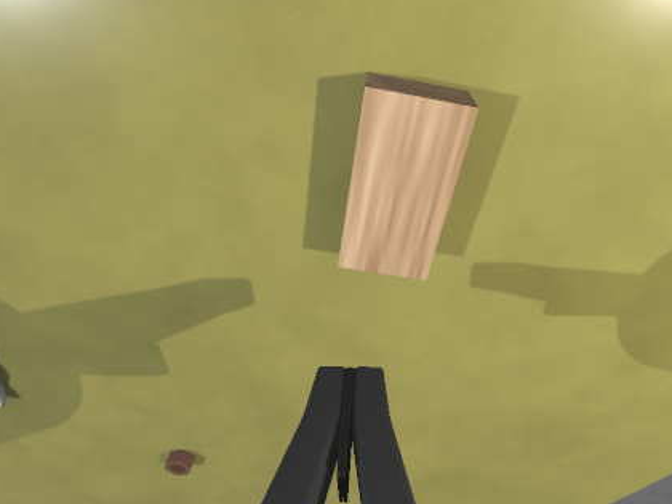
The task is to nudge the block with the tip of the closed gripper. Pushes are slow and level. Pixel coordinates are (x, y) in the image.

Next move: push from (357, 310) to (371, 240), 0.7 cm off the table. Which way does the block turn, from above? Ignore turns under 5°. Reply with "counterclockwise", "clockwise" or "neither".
neither
